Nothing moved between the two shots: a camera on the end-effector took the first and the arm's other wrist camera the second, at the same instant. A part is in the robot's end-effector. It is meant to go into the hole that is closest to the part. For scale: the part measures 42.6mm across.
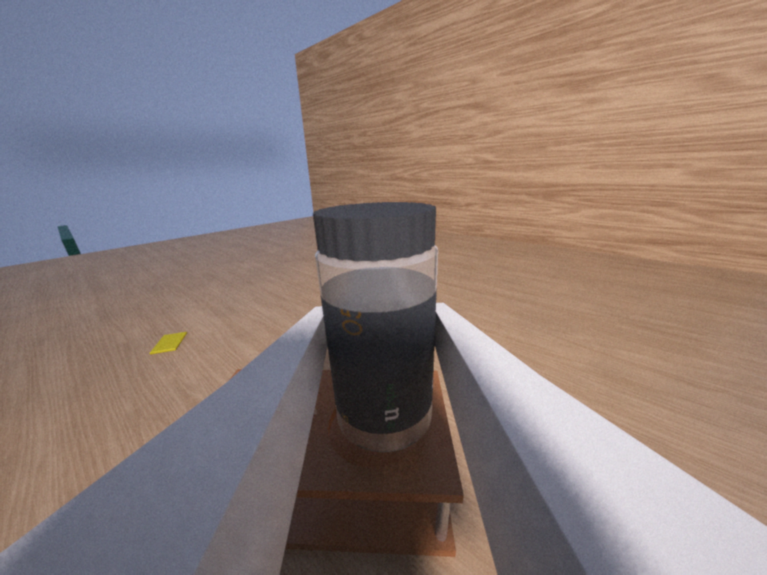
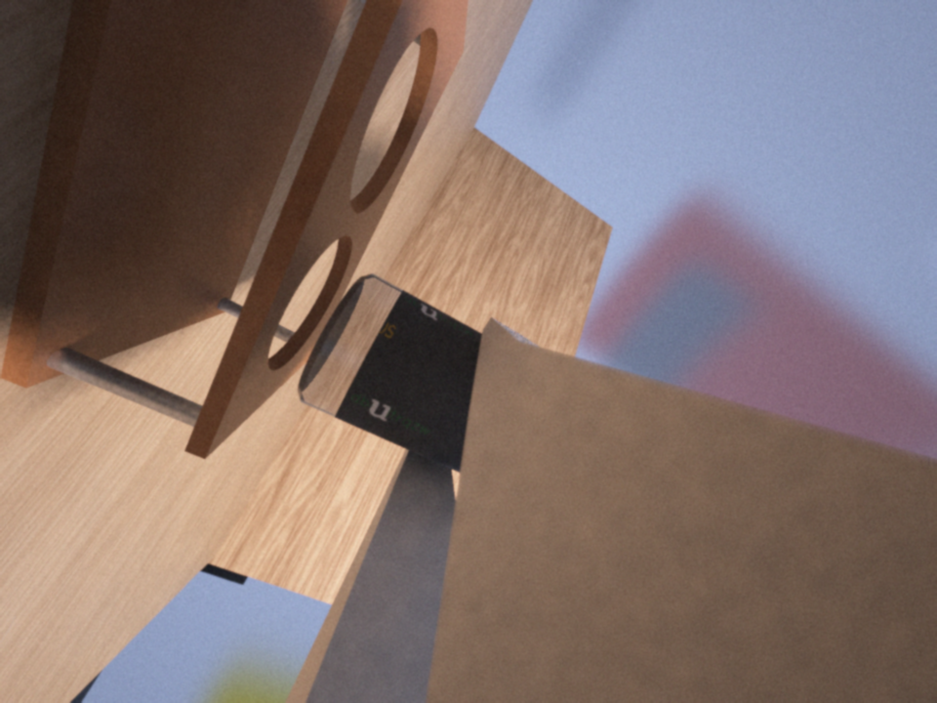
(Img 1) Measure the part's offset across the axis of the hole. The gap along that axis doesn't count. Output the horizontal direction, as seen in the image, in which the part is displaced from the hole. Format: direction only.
right

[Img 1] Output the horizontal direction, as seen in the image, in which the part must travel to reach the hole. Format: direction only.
left

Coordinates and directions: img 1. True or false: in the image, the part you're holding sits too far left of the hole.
False

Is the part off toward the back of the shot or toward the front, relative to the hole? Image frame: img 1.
Toward the front

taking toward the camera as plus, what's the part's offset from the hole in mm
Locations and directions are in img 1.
+2 mm

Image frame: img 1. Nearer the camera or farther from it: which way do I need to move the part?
Farther from it.
